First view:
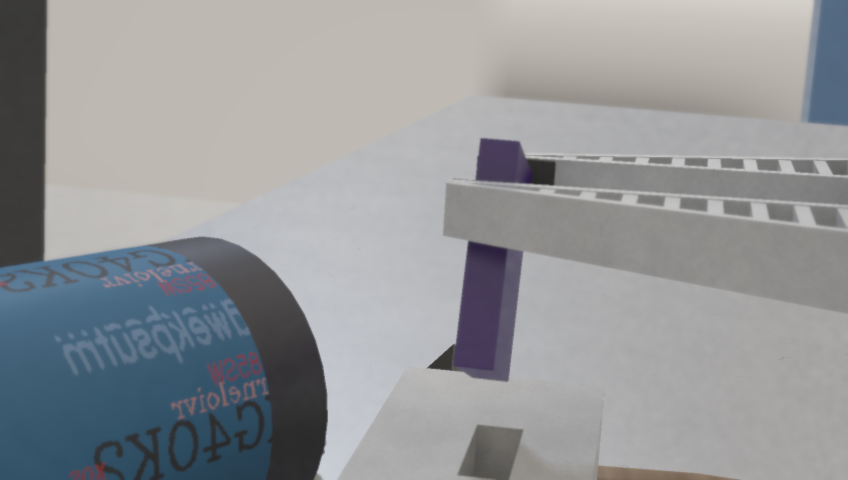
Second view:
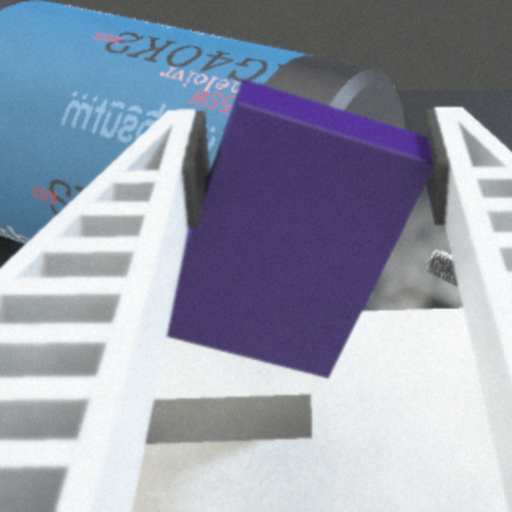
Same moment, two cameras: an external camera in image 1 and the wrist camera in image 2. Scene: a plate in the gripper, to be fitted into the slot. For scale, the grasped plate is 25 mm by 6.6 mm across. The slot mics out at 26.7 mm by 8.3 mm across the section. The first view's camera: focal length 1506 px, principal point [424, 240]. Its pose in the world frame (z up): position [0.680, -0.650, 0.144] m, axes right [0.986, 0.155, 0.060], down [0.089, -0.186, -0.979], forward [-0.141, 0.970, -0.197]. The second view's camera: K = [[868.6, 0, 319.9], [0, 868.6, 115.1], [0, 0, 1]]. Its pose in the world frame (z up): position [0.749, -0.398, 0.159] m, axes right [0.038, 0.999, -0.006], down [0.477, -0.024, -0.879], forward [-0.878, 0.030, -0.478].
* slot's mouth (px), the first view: [492, 451]
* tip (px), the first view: [482, 374]
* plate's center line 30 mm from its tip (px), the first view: [502, 200]
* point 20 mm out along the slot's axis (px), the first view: [500, 335]
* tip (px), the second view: [244, 341]
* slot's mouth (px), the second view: [220, 418]
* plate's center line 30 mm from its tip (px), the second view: [316, 172]
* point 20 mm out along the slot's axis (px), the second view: [210, 312]
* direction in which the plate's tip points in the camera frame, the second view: [-0.34, 0.83, 0.45]
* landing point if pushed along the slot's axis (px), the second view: [248, 401]
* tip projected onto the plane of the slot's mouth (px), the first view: [477, 441]
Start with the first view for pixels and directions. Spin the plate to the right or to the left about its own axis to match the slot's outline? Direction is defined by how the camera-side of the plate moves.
right
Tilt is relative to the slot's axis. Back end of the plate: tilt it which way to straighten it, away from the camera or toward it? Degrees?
Toward the camera, 20°
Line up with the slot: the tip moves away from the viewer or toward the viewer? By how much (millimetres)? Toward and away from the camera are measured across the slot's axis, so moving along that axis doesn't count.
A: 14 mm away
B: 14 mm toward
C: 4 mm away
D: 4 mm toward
D
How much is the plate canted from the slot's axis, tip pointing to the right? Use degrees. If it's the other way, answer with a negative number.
-3
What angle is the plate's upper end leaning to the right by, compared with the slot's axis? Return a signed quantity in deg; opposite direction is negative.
3
